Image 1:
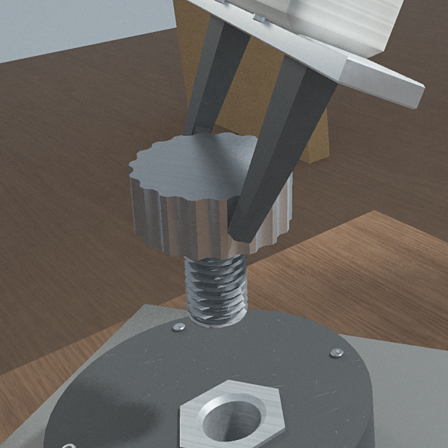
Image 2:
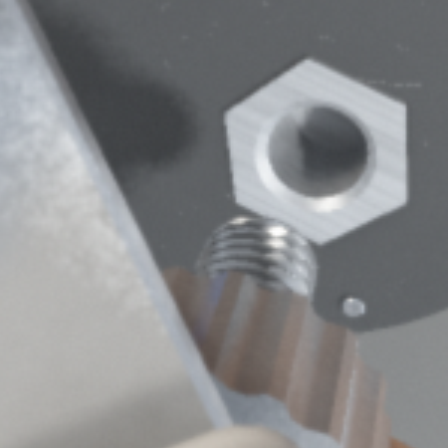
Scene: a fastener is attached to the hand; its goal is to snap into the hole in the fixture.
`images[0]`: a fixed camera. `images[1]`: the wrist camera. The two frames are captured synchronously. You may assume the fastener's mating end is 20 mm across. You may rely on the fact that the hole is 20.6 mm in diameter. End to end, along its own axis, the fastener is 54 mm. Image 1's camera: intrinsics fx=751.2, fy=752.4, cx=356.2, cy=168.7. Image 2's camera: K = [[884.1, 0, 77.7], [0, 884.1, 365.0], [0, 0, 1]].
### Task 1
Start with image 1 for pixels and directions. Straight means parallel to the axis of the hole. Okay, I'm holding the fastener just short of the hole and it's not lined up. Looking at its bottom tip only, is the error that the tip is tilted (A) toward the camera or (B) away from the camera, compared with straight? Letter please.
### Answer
B
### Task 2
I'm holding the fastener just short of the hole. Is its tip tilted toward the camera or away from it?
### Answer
Away from the camera.
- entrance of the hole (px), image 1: (231, 416)
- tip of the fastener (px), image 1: (217, 312)
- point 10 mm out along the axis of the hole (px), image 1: (228, 393)
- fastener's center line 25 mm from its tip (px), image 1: (215, 246)
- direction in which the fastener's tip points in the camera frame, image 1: [-0.05, 0.90, 0.43]
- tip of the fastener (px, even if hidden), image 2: (258, 262)
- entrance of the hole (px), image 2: (314, 157)
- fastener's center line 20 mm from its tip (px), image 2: (235, 336)
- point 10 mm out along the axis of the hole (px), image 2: (302, 180)
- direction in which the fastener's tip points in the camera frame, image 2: [0.32, -0.66, 0.68]
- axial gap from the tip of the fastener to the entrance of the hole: 4.24 cm
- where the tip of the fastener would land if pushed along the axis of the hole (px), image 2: (315, 152)
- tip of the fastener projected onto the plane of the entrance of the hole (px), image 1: (232, 413)
